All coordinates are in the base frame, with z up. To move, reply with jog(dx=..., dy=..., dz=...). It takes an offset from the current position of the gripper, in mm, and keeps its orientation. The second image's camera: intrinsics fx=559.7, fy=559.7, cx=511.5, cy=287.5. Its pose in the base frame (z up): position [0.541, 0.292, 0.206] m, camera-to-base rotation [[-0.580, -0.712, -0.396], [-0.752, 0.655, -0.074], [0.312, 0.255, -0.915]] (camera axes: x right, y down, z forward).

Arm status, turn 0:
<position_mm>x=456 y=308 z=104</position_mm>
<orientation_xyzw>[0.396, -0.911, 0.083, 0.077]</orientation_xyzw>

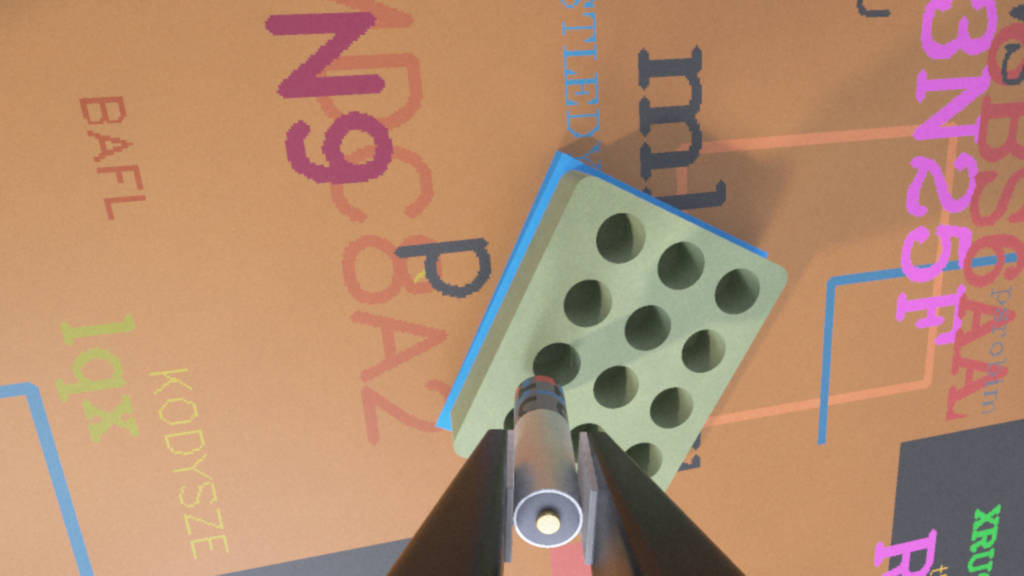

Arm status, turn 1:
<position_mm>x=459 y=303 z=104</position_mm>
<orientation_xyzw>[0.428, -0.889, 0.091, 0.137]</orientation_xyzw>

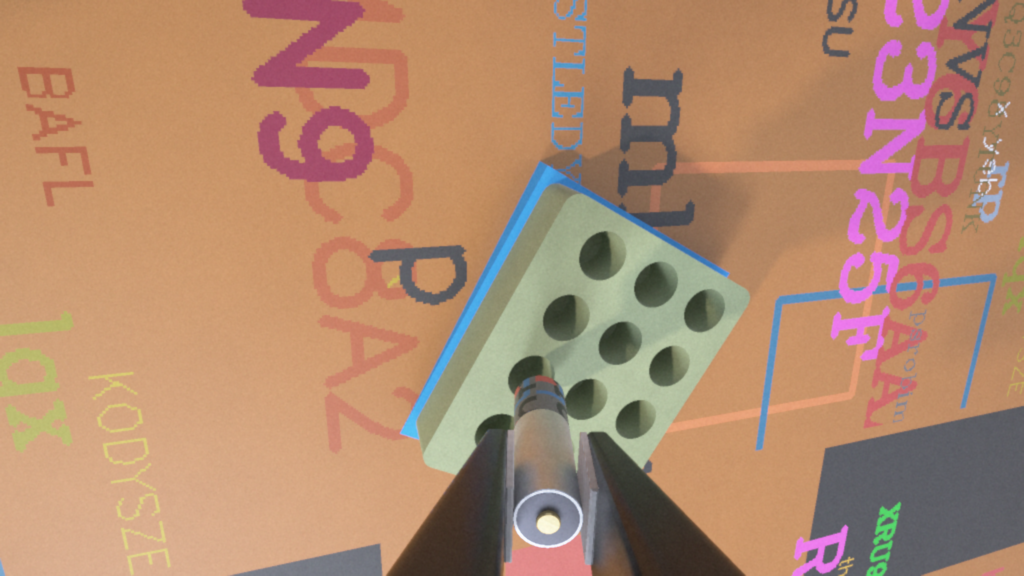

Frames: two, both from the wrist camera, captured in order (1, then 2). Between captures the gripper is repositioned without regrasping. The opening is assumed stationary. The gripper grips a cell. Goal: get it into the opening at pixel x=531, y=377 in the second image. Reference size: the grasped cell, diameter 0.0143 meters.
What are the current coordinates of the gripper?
x=459 y=303 z=104

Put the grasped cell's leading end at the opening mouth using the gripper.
jog(dx=1, dy=-2, dz=-9)

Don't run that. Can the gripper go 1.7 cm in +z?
jog(dx=0, dy=0, dz=17)

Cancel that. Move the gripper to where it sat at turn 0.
jog(dx=-3, dy=5, dz=0)
